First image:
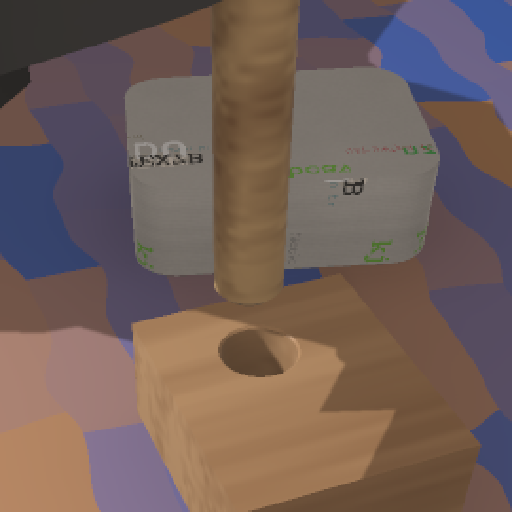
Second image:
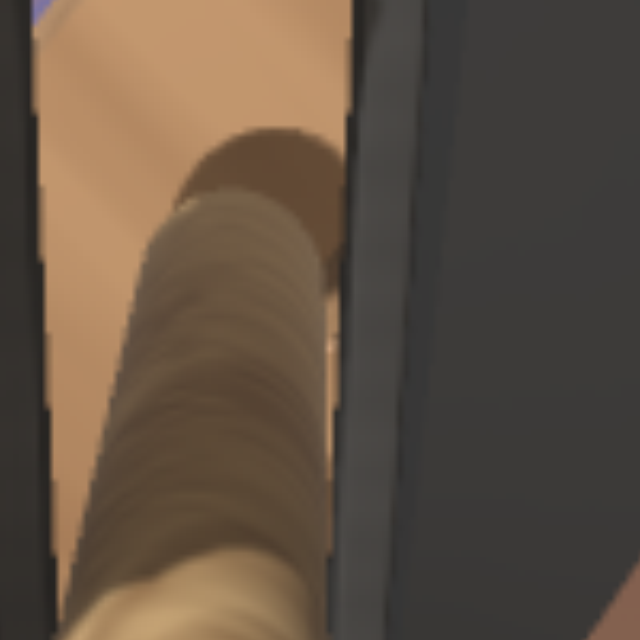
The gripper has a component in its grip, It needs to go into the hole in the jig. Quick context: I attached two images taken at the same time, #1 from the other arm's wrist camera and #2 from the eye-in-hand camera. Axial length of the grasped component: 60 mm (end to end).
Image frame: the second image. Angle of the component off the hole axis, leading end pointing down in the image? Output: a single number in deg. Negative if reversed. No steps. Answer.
0.2
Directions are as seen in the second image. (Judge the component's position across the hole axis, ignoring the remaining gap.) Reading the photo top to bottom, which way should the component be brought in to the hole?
Toward the bottom
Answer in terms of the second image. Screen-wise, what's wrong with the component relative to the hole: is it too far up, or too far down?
It's too far up on the screen.
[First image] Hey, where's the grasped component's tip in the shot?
[248, 290]
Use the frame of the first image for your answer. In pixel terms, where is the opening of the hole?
[259, 350]
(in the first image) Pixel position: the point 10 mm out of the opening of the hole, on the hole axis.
[262, 294]
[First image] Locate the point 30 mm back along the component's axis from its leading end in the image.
[253, 77]
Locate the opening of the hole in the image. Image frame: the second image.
[273, 253]
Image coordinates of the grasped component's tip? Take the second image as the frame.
[231, 288]
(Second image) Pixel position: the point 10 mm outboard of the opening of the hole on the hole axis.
[279, 303]
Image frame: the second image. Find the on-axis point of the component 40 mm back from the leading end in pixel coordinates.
[201, 575]
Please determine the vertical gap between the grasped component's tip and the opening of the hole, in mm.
11.9 mm
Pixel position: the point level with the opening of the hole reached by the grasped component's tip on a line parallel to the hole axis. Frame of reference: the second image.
[228, 230]
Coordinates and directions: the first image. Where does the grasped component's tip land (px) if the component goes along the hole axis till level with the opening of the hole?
[245, 358]
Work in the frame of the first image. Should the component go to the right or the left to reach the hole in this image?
The right
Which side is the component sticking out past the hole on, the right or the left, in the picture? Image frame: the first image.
left
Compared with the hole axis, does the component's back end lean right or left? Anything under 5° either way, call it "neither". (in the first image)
neither
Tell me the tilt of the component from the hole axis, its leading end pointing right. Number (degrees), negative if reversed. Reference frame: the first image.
1.0
